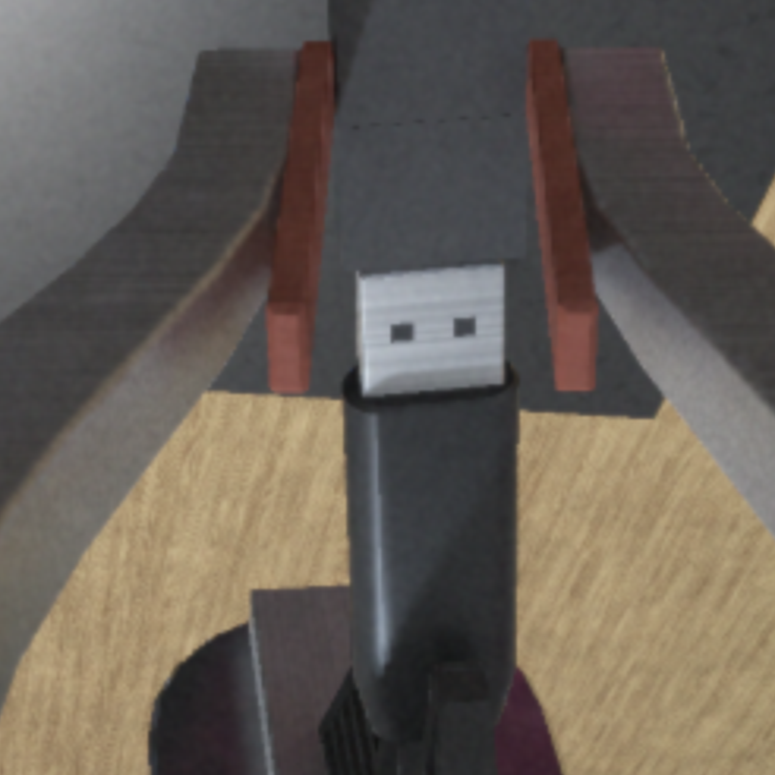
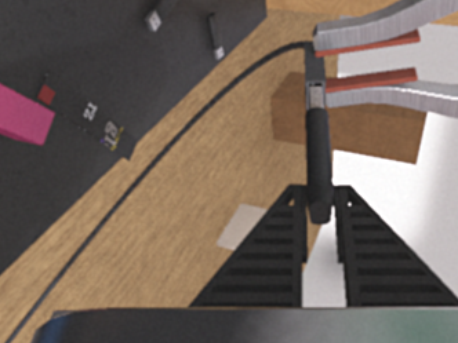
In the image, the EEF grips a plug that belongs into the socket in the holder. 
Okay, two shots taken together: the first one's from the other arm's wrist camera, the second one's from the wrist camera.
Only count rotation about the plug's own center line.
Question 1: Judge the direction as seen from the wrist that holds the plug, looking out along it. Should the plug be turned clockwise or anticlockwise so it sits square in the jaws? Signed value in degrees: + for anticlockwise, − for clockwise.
-2
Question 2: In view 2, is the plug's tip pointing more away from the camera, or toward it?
away
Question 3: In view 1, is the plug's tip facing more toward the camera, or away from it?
toward
